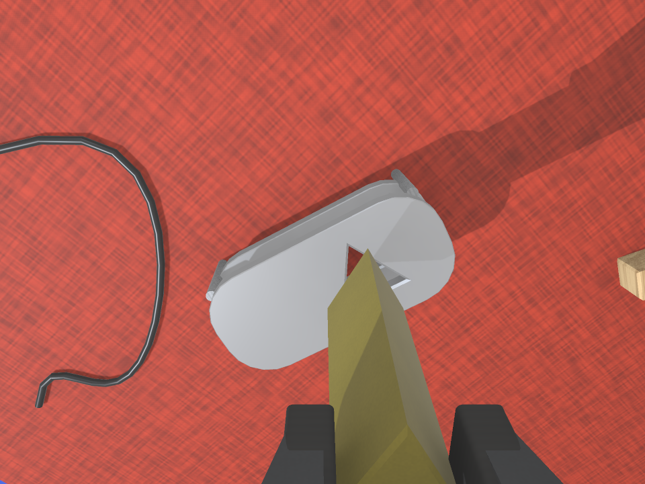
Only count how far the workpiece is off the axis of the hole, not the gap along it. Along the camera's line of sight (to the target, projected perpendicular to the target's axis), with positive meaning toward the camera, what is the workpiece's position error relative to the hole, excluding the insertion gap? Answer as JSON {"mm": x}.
{"mm": 7.2}
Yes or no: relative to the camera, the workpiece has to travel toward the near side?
No
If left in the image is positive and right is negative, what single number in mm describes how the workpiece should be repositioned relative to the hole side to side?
-1.3 mm
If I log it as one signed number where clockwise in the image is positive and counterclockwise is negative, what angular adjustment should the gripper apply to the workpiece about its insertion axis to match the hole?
-27.8°
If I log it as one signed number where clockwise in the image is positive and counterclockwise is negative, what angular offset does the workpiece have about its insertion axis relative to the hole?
27.8°
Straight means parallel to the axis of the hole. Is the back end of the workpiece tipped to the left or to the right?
left
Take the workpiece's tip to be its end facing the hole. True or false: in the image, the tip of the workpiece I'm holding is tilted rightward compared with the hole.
True
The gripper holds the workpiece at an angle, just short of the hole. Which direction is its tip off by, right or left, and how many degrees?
Right, 3.2 degrees
